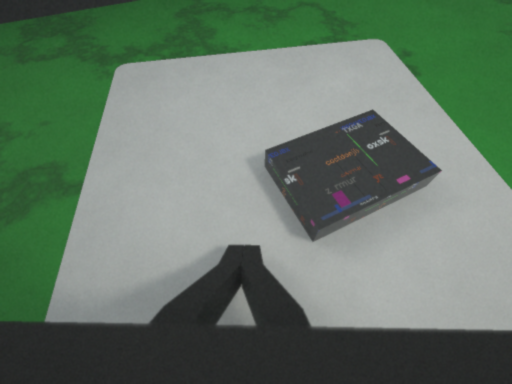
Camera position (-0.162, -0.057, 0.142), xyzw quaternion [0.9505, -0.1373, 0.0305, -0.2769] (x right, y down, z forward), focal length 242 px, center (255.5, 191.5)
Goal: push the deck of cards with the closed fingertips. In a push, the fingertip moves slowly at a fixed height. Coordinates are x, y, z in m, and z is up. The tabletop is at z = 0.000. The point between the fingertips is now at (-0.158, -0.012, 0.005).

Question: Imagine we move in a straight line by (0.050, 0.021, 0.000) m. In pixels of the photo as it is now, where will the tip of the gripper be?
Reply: (310, 202)

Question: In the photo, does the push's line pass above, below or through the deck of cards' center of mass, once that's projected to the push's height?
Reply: Through it

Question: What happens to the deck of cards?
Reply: It slides along with almost no turn.

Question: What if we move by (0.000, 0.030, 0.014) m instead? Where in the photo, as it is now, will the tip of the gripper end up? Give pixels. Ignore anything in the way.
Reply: (229, 198)
